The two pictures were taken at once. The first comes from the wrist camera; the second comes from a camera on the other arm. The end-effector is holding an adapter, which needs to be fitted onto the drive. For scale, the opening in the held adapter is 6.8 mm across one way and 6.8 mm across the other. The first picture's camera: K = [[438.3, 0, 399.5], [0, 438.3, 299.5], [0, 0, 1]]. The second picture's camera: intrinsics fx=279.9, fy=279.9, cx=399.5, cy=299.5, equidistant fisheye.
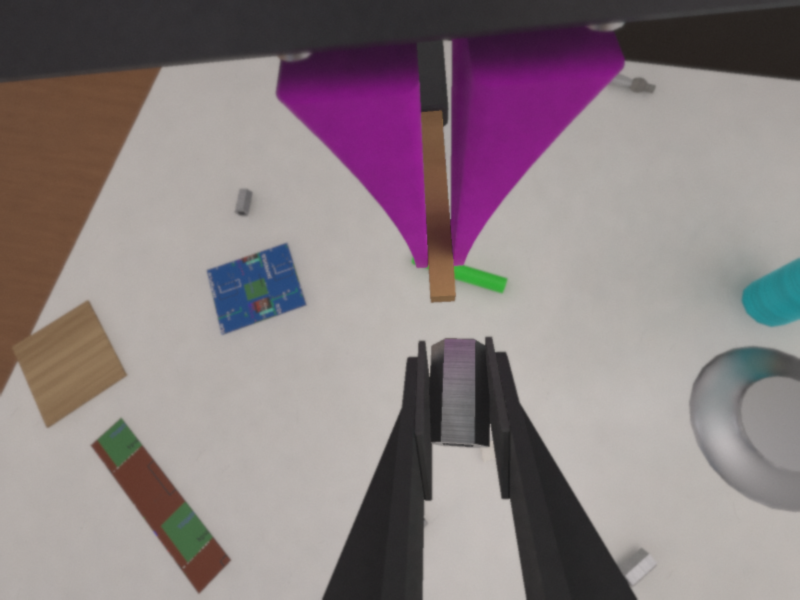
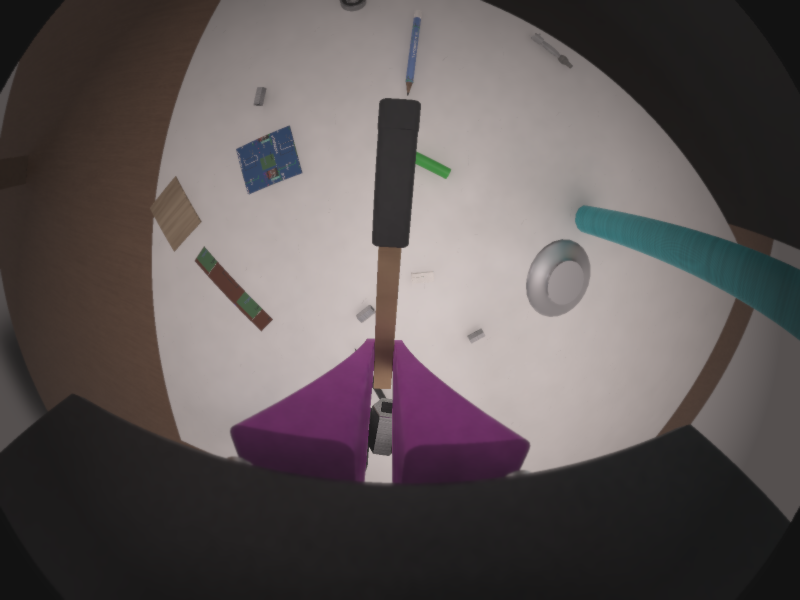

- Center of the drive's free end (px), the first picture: (442, 299)
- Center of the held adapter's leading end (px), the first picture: (459, 345)
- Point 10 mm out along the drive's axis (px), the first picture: (445, 338)
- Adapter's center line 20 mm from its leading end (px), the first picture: (458, 431)
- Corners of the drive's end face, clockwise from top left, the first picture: (430, 296), (456, 295), (454, 301), (430, 302)
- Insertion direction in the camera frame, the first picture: [-0.04, -0.97, 0.25]
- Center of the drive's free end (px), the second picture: (382, 382)
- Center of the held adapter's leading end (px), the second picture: (389, 407)
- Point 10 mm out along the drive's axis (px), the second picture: (381, 400)
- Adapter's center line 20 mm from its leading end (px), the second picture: (383, 440)
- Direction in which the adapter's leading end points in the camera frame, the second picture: [0.17, -0.94, -0.31]
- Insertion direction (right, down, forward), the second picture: [0.07, -0.89, -0.45]
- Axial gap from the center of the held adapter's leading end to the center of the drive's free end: 12.2 mm
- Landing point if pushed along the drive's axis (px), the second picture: (391, 386)
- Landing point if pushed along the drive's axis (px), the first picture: (456, 296)
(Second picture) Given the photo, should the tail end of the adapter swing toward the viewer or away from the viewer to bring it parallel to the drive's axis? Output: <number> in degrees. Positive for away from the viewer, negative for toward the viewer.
8
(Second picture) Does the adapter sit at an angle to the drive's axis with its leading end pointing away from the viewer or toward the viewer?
Away
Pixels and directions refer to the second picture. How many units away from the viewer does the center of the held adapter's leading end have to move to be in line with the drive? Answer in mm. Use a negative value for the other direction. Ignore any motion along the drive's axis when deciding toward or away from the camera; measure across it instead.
1.6
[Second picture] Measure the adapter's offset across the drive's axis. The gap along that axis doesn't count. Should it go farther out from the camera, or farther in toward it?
Farther out from the camera, 1.6 mm.
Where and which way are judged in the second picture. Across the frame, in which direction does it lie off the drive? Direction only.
right
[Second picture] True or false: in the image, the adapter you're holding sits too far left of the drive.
False
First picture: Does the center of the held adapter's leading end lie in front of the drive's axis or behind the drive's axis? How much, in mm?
In front, 1.5 mm
